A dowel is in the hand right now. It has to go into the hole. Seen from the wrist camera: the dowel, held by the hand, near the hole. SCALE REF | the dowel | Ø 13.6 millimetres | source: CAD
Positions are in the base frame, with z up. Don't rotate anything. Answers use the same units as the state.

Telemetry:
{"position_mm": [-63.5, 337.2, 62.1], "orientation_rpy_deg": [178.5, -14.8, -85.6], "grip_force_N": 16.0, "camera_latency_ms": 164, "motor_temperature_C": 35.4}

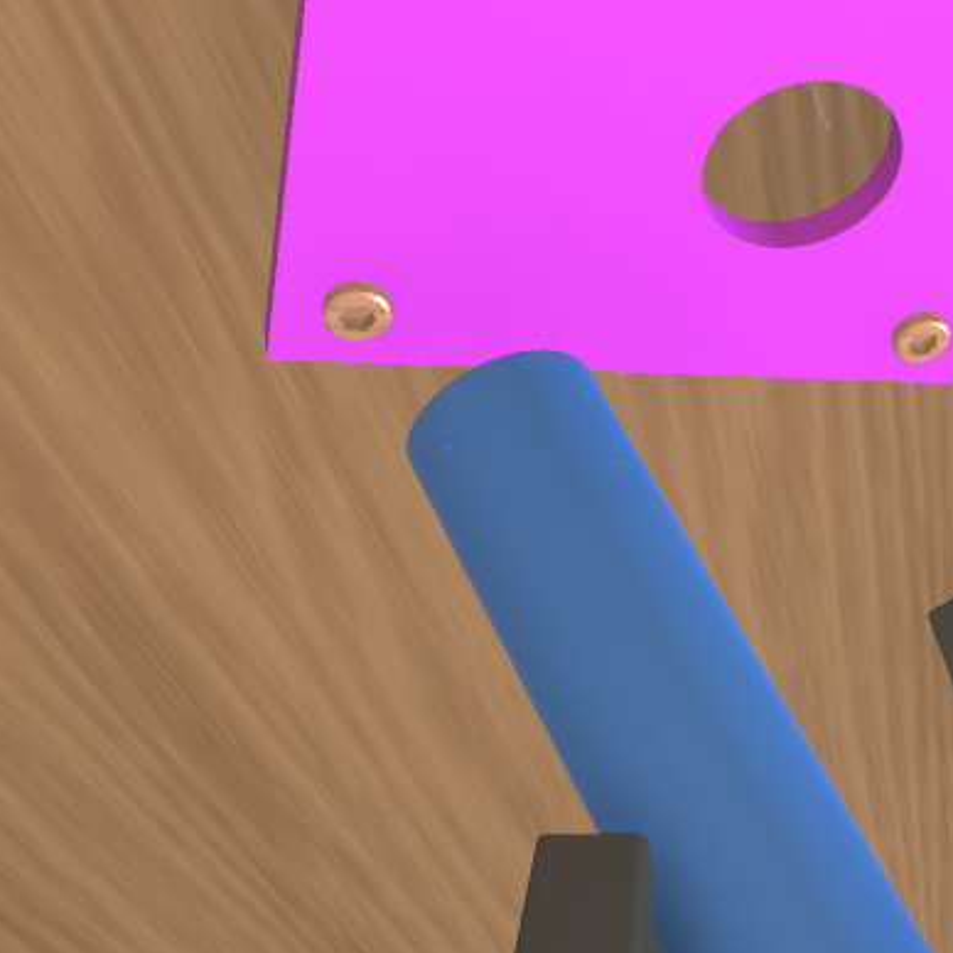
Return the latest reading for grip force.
16.0 N
